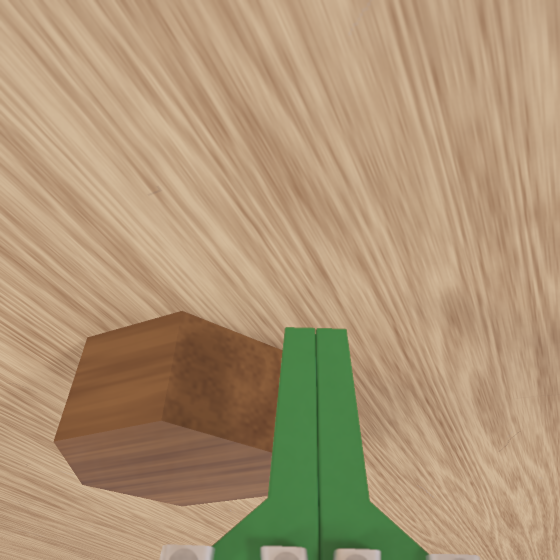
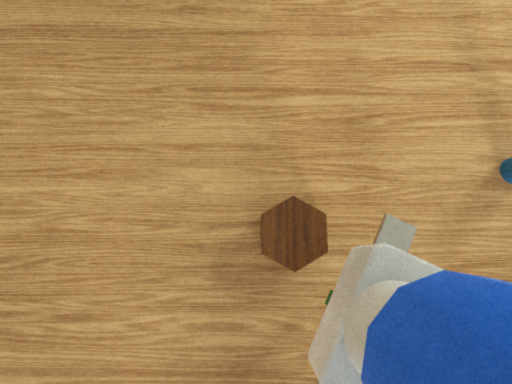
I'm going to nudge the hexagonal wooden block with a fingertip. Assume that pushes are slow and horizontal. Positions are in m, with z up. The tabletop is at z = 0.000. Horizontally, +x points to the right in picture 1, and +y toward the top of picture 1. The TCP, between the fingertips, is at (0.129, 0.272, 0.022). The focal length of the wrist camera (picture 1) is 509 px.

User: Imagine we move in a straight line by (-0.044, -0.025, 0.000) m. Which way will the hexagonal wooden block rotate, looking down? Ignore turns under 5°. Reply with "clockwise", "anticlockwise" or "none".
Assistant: anticlockwise

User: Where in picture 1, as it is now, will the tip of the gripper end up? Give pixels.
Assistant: (134, 390)

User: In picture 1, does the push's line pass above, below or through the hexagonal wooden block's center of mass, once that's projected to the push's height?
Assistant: Above it

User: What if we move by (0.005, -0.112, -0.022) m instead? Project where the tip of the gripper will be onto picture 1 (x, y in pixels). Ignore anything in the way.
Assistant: (311, 446)

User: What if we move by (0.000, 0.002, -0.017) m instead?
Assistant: (313, 273)

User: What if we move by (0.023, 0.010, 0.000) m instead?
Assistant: (433, 316)

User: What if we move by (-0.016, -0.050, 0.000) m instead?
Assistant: (250, 434)
